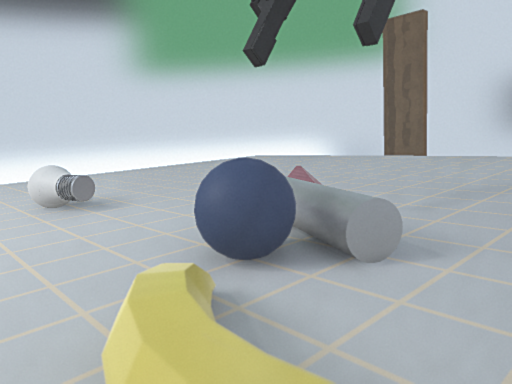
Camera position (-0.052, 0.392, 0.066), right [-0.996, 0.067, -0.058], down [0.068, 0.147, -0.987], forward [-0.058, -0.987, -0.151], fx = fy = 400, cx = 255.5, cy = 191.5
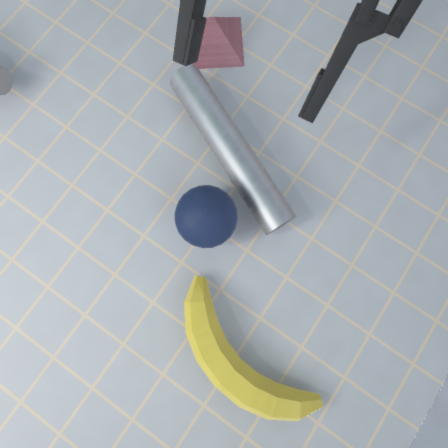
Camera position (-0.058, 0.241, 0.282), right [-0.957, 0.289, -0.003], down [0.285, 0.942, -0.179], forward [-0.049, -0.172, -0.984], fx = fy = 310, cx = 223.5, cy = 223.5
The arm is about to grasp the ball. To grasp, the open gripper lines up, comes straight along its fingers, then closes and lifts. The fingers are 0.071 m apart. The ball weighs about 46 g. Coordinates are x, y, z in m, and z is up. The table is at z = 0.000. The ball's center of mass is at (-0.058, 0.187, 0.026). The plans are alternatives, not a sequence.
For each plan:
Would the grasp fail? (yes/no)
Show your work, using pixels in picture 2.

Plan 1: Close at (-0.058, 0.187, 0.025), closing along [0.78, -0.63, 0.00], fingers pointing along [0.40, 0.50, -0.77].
Open fingertips: (167, 202) and (245, 233)
Their height above the table: 0.025 m
Way in: clear.
The fingers overlap it by 0.028 m from their tips.
Width at the pads: 0.052 m
Once gripped, the pads press on it head-on.
Weight: about 46 g
Center of mass: (206, 216)
The pads can hold that.
Answer: no

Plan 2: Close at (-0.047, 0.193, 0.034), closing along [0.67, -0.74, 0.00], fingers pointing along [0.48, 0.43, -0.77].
Open fingertips: (157, 204) and (232, 249)
Their height above the table: 0.034 m
Way in: clear.
The fingers overlap it by 0.028 m from their tips.
Width at the pads: 0.049 m
Once gripped, the pads press on it about 20° from head-on.
Weight: about 46 g
Center of mass: (206, 216)
The pads can hold that.
Answer: no

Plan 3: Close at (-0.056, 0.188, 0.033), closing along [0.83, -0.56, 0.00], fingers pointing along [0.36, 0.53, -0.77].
Open fingertips: (162, 205) and (244, 231)
Their height above the table: 0.033 m
Way in: clear.
The fingers overlap it by 0.023 m from their tips.
Width at the pads: 0.051 m
Once gripped, the pads press on it about 15° from head-on.
Weight: about 46 g
Center of mass: (206, 216)
The pads can hold that.
Answer: no

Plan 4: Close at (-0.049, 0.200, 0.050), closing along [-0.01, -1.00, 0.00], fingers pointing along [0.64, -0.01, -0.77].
Open fingertips: (185, 186) and (210, 275)
Their height above the table: 0.050 m
Way in: clear.
The fingers overlap it by 0.010 m from their tips.
They meet a corner or a slope.
That's too steep for friction to hold.
Answer: yes

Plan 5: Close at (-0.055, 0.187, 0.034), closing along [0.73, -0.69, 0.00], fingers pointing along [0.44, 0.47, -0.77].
Open fingertips: (164, 197) and (241, 235)
Their height above the table: 0.034 m
Way in: clear.
The fingers overlap it by 0.023 m from their tips.
Width at the pads: 0.051 m
Once gripped, the pads press on it about 15° from head-on.
Weight: about 46 g
Center of mass: (206, 216)
The pads can hold that.
Answer: no
